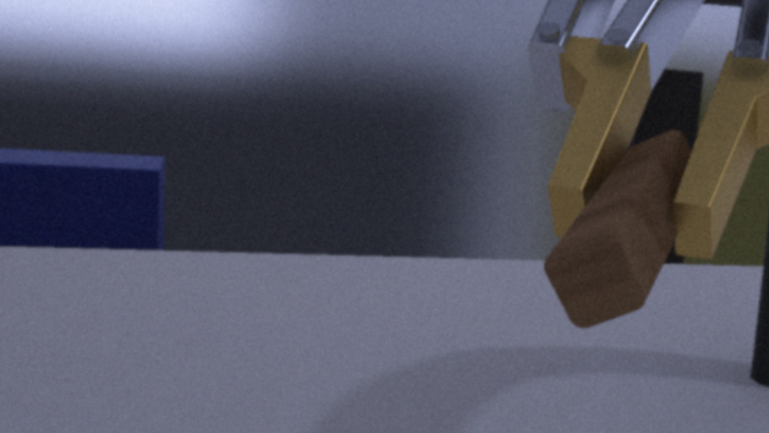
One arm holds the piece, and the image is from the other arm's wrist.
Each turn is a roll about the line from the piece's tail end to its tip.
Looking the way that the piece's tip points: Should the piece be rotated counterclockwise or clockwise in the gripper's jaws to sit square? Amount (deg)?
29 degrees counterclockwise
